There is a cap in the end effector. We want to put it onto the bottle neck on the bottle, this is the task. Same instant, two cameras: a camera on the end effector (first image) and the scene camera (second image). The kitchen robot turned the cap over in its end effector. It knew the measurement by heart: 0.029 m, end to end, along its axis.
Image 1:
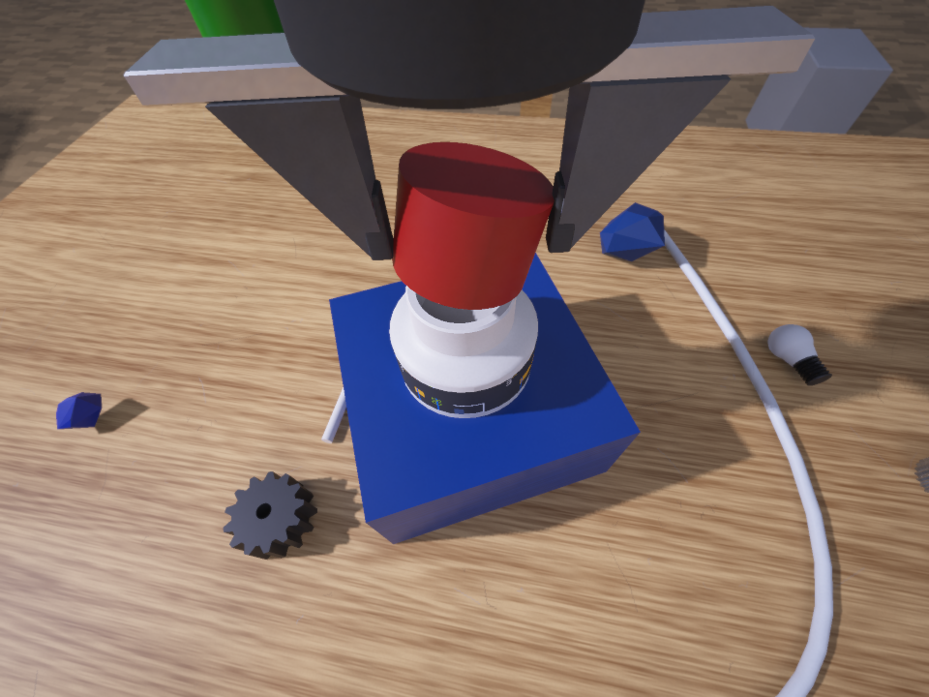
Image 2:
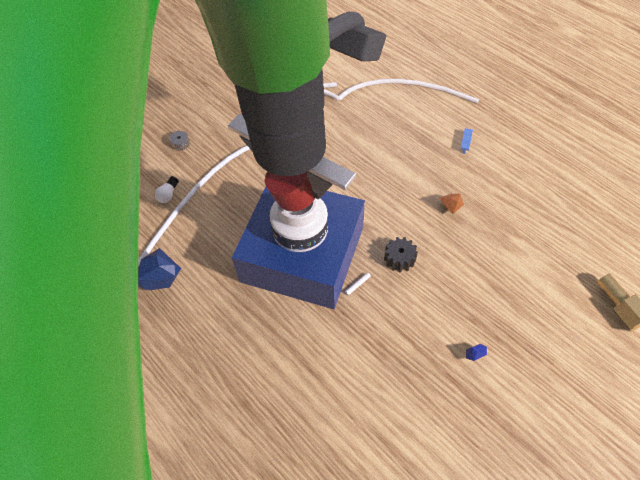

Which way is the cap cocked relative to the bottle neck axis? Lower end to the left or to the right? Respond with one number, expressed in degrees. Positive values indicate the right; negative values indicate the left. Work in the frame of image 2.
17
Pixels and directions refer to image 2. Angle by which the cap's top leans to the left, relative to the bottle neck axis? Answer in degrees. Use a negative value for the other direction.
17
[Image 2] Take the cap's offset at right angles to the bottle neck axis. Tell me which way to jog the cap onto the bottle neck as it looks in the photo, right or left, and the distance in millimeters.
Left, 1 millimeter
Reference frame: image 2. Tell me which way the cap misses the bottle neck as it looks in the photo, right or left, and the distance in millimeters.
Right, 1 millimeter
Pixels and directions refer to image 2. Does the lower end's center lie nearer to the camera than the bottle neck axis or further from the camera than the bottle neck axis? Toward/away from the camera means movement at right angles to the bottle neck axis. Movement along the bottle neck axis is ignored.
Further
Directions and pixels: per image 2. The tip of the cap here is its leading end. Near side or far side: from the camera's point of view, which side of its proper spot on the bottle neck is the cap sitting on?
Far side
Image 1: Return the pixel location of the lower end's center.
(459, 265)
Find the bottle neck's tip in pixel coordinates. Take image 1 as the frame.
(460, 286)
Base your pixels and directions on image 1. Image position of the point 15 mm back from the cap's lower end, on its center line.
(468, 222)
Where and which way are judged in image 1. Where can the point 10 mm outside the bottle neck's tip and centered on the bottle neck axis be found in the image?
(459, 265)
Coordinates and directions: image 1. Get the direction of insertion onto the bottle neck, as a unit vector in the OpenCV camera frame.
[0.04, 0.55, 0.84]
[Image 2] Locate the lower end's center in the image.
(297, 192)
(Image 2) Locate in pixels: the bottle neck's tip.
(297, 201)
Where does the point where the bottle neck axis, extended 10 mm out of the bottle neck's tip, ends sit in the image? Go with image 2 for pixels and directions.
(296, 195)
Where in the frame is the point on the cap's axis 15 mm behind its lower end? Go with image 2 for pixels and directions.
(291, 183)
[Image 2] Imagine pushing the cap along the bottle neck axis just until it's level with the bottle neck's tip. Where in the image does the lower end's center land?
(298, 200)
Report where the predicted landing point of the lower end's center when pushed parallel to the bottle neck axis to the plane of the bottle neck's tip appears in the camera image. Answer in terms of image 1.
(461, 290)
